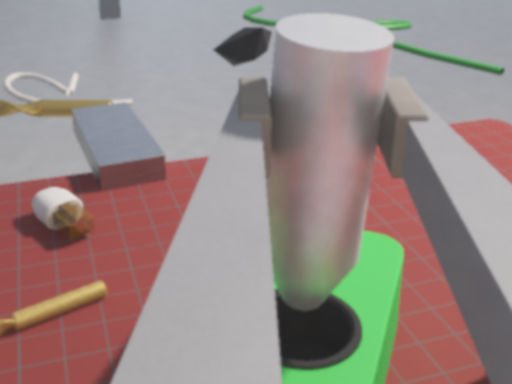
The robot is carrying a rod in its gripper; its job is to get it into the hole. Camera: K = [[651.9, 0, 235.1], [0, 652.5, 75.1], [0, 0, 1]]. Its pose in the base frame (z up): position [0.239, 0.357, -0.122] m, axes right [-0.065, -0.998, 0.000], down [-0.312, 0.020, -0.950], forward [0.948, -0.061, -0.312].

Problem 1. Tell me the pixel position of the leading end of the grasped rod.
(301, 295)
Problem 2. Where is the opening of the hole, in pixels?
(301, 322)
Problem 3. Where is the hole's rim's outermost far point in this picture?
(302, 291)
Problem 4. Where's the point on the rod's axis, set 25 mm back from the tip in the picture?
(311, 218)
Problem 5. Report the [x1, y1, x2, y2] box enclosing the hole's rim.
[251, 291, 351, 358]
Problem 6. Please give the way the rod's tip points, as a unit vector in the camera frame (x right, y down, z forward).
[-0.06, 0.92, 0.38]
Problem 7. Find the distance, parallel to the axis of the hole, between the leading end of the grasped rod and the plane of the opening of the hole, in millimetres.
7.8 mm
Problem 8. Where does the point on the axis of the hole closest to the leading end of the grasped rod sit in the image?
(302, 298)
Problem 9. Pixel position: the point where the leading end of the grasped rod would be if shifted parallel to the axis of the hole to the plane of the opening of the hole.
(301, 319)
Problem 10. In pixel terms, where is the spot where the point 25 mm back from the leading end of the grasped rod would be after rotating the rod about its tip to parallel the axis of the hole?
(305, 214)
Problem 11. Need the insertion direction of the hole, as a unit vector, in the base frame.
[0.00, 0.00, -1.00]
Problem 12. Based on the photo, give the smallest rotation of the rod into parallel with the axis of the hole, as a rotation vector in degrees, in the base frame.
[-3, 4, 0]
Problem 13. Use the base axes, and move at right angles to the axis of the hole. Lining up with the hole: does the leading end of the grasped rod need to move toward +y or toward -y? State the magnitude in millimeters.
+y, 0.1 mm
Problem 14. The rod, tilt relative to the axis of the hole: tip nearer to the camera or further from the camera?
Further
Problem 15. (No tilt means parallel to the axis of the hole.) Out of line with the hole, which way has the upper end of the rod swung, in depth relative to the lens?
Toward the lens
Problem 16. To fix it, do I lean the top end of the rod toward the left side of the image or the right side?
Left side
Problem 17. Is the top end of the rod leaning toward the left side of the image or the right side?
Right side
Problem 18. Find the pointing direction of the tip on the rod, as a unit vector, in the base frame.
[0.07, 0.05, -1.00]
